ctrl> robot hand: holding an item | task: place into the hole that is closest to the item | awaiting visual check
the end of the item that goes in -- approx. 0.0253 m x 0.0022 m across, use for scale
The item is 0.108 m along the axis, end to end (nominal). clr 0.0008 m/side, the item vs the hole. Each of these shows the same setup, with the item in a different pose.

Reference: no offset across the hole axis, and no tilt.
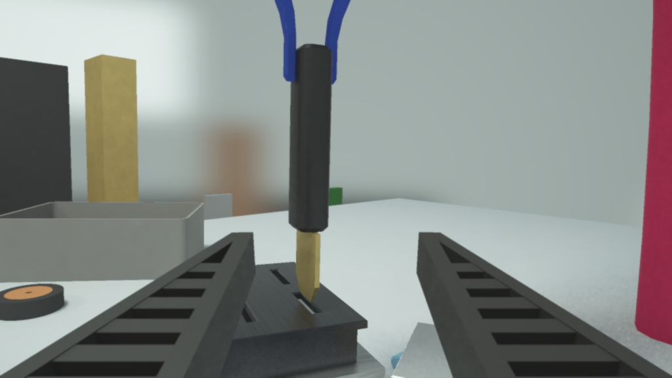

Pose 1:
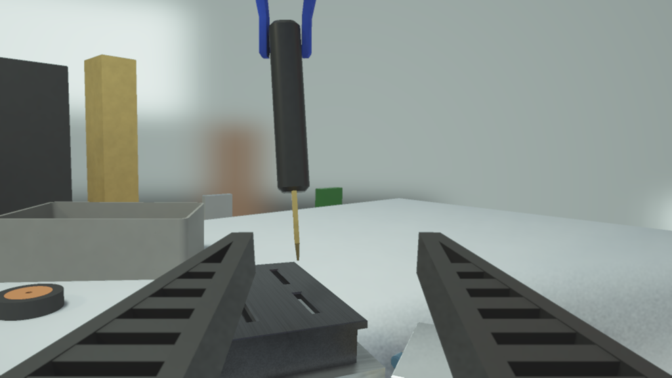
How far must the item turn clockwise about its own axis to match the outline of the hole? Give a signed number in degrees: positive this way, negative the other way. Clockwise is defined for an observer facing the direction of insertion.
-17
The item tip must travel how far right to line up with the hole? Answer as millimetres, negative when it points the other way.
4.3
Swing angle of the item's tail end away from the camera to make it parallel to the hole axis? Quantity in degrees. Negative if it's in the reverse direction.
-9
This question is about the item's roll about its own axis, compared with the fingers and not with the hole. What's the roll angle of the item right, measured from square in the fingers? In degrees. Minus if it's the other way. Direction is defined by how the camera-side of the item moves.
11
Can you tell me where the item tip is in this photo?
[297, 259]
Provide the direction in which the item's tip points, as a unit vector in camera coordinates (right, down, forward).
[0.06, 1.00, -0.05]

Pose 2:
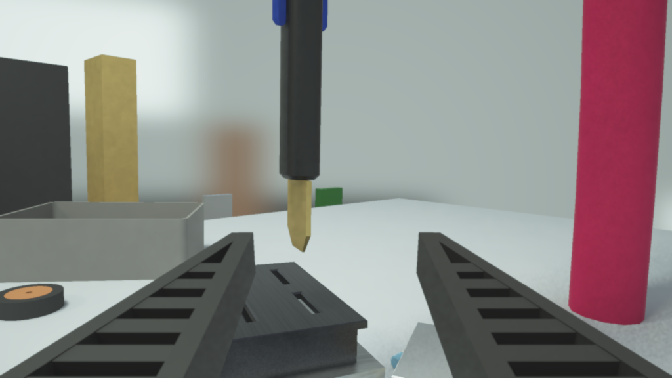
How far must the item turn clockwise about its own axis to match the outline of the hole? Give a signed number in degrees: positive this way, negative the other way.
0
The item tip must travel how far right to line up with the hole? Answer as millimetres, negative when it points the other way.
4.1
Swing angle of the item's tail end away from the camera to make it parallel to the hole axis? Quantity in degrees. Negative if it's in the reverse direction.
0
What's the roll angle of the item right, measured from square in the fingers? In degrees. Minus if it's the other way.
-10
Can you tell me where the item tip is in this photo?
[298, 248]
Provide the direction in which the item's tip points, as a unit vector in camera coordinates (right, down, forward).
[-0.02, 1.00, 0.10]

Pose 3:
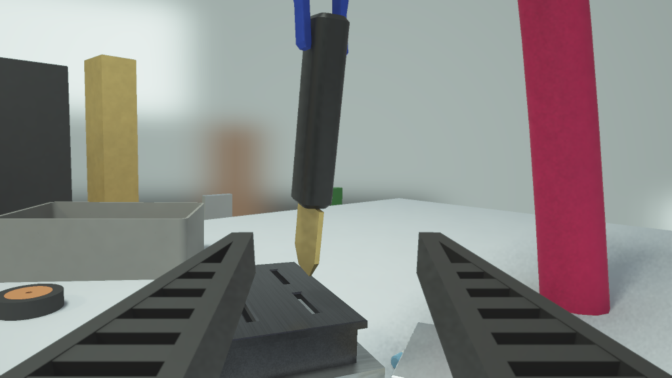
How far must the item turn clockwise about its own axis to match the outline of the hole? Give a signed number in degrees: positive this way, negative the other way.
1
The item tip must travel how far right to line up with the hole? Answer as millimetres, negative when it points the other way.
1.1
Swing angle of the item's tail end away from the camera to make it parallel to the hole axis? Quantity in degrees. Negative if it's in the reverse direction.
7
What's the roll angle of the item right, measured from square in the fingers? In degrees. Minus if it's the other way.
-19
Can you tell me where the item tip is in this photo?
[304, 270]
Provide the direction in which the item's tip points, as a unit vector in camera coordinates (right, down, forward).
[-0.10, 0.97, 0.21]

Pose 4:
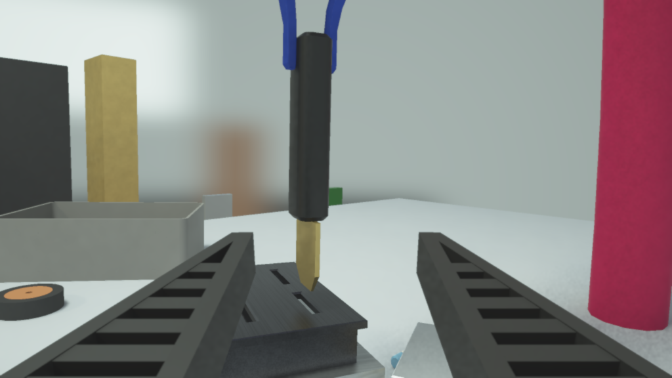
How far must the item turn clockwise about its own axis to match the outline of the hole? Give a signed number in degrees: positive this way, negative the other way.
0
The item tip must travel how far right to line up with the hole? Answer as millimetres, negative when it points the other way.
0.1
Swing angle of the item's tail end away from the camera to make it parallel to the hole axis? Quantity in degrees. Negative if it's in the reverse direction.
0
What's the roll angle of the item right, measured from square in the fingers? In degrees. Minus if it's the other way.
-7
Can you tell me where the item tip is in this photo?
[306, 286]
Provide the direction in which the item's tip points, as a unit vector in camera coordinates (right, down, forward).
[-0.02, 1.00, 0.09]

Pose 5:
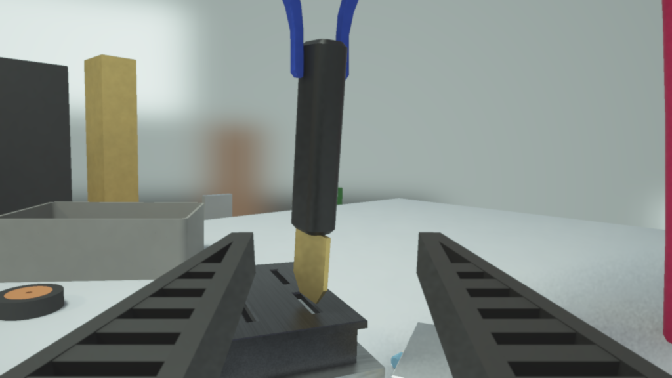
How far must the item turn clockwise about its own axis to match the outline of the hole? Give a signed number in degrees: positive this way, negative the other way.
11
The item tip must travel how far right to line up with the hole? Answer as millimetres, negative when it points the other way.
-0.9
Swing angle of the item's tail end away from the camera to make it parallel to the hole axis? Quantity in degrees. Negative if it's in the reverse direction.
5
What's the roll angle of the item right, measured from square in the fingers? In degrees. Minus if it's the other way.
11
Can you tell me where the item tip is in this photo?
[308, 297]
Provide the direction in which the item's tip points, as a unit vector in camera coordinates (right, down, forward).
[-0.07, 0.98, 0.17]

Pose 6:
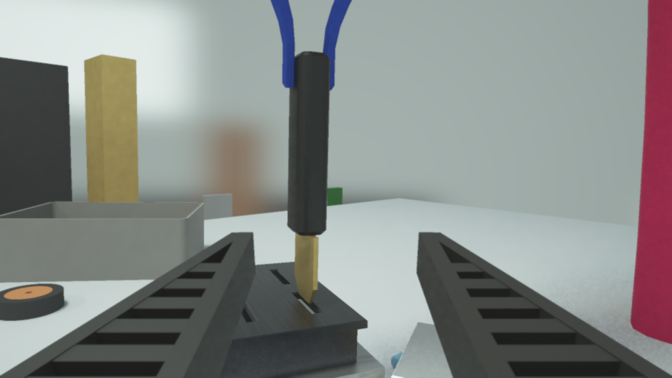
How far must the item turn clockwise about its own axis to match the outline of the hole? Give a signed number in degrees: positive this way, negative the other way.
0
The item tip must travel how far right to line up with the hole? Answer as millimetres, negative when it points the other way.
0.7
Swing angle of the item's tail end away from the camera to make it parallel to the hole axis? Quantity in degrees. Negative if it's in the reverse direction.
0
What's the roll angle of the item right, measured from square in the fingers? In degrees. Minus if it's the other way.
0
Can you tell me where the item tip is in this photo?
[305, 298]
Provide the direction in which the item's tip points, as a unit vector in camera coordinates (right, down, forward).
[-0.03, 1.00, 0.09]
